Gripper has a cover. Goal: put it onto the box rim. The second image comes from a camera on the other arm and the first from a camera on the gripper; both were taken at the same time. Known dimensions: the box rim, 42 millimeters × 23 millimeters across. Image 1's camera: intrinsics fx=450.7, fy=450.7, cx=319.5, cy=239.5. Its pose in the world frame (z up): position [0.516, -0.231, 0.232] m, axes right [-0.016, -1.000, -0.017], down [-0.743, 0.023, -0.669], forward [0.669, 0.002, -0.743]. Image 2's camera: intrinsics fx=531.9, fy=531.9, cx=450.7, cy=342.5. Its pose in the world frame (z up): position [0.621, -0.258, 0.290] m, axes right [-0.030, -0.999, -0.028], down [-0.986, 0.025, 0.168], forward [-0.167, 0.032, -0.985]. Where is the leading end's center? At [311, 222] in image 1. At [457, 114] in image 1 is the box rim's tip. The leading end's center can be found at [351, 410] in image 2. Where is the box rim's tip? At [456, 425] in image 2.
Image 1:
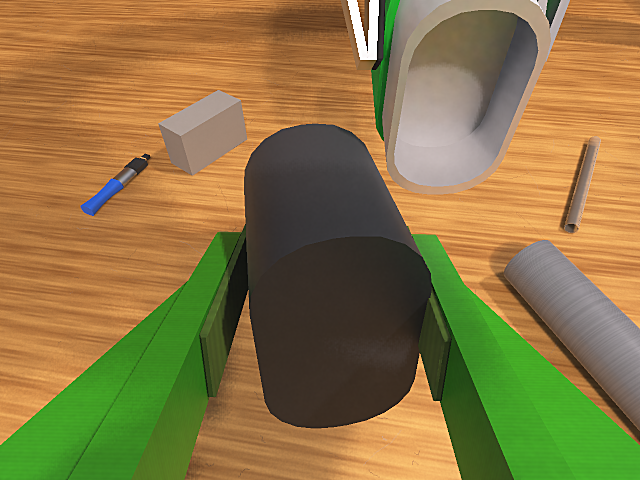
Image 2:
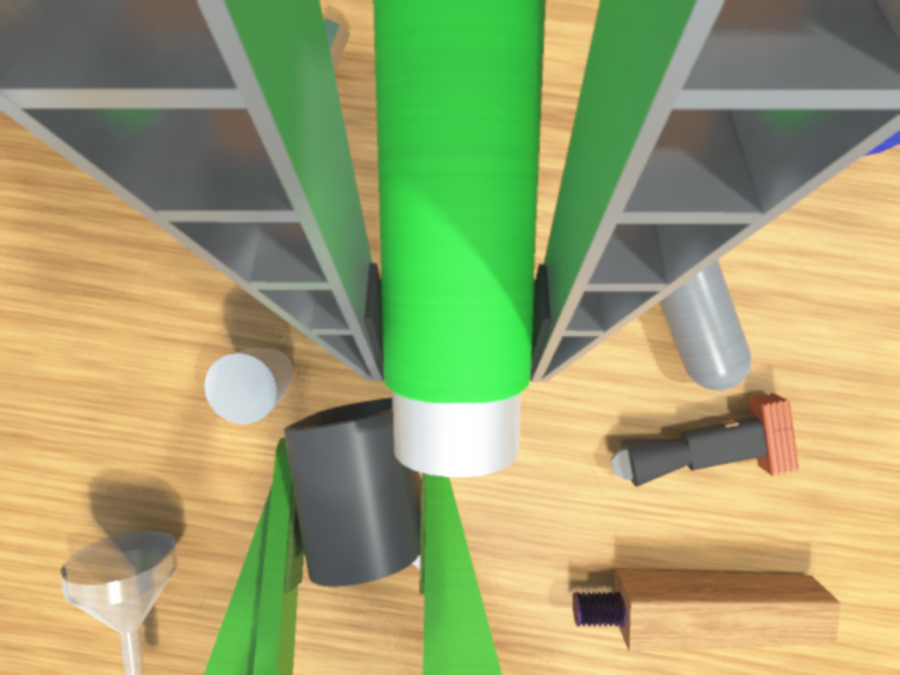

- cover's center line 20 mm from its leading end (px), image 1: [327, 288]
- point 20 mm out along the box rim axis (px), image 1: [479, 197]
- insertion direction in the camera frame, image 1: [0.02, -0.80, 0.60]
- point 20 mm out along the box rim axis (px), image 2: [456, 512]
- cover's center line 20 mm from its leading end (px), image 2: [364, 489]
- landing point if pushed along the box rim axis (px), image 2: [350, 386]
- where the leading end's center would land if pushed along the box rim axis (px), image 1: [312, 200]
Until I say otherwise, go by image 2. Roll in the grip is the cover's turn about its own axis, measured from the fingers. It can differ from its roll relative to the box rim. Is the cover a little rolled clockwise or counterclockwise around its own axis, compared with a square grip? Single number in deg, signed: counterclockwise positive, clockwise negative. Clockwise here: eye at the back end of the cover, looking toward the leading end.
1
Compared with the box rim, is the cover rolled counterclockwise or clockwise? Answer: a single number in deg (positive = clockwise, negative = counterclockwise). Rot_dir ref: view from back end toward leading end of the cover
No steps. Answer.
0
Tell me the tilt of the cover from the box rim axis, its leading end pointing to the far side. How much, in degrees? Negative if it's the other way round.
15
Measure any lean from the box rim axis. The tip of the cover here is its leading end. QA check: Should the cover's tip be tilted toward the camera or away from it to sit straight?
The tip should be tilted 15° toward the camera.
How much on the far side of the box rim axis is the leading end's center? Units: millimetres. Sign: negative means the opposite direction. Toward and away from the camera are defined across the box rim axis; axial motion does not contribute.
26.3
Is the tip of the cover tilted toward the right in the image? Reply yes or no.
no
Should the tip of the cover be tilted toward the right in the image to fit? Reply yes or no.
yes
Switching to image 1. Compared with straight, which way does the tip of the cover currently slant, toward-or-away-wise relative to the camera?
Away from the camera
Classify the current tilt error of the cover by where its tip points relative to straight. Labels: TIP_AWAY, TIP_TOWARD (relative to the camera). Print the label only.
TIP_AWAY
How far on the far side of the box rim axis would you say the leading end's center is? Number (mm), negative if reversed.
18.9
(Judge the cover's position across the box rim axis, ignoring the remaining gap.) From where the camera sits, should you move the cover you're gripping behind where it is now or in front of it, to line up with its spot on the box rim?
In front
